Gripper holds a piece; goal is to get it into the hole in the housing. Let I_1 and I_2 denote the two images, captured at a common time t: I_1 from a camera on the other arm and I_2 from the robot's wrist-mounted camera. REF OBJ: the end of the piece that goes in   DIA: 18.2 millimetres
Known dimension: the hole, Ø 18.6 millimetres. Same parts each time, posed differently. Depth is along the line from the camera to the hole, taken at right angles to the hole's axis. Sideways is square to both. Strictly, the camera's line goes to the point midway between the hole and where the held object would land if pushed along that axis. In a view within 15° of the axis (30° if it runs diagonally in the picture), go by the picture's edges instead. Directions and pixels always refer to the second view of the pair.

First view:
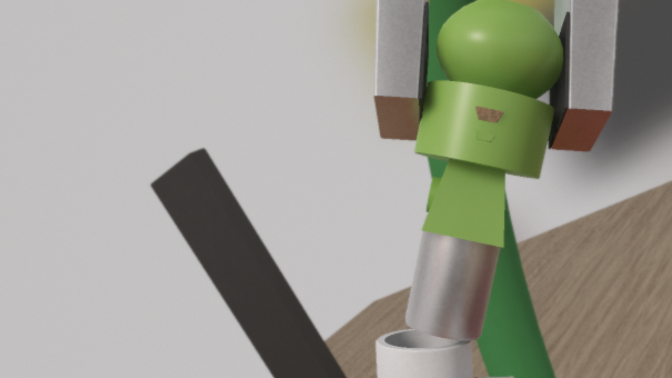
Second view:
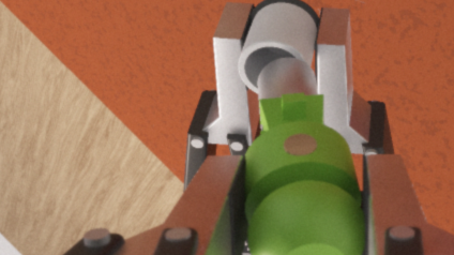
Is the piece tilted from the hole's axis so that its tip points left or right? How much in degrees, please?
Left, 13°
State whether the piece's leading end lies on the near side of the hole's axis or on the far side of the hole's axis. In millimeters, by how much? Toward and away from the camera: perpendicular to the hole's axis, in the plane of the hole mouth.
Far side, 0.5 mm
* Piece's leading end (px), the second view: (286, 80)

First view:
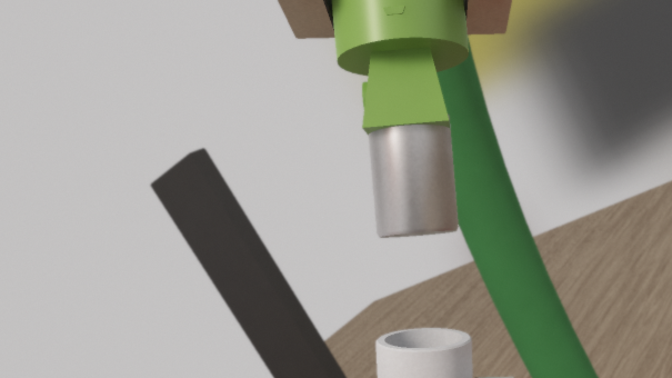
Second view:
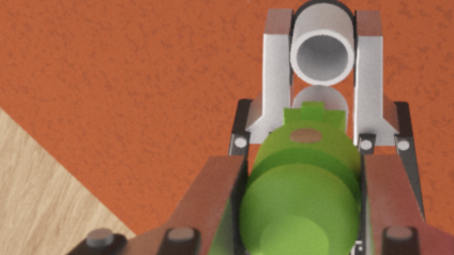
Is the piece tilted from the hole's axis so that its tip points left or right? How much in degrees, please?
Right, 3°
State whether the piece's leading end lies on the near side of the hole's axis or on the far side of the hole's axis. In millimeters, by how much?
Far side, 5.8 mm
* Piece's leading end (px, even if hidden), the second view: (320, 109)

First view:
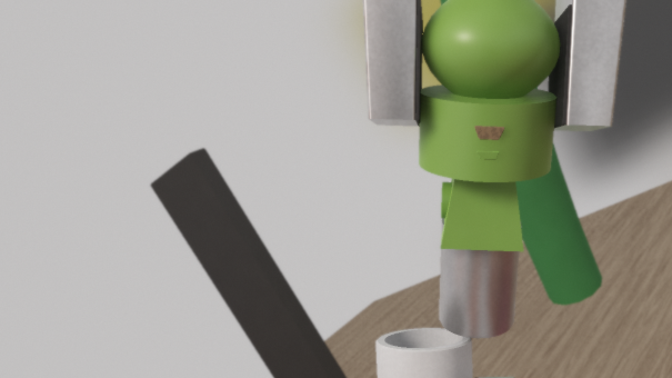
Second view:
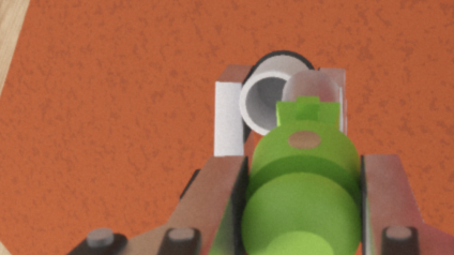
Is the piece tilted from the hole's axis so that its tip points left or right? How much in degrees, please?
Left, 9°
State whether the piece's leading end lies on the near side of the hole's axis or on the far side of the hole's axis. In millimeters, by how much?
Near side, 9.4 mm
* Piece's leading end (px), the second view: (311, 93)

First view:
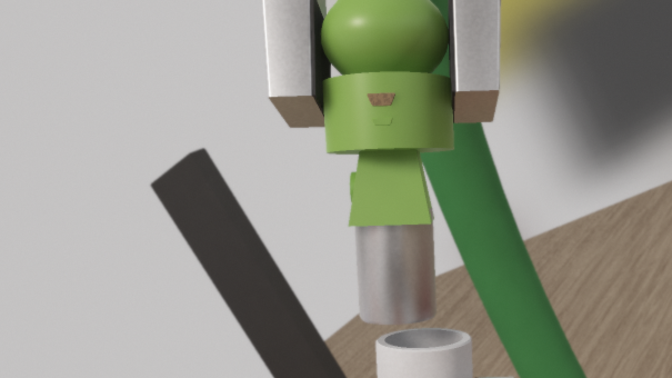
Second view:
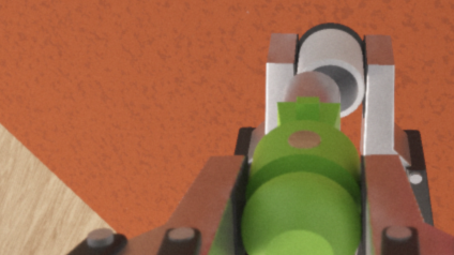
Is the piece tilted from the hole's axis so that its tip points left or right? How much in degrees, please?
0°
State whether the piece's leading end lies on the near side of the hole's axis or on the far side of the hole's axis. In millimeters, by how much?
Near side, 0.9 mm
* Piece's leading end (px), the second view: (311, 94)

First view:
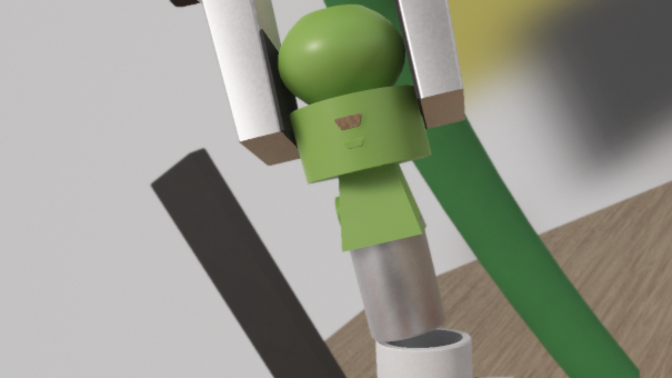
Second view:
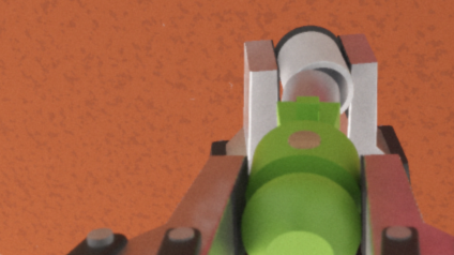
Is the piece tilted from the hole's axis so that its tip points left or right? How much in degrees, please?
Right, 11°
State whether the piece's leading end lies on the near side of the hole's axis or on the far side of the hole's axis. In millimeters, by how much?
Near side, 2.0 mm
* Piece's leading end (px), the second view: (311, 93)
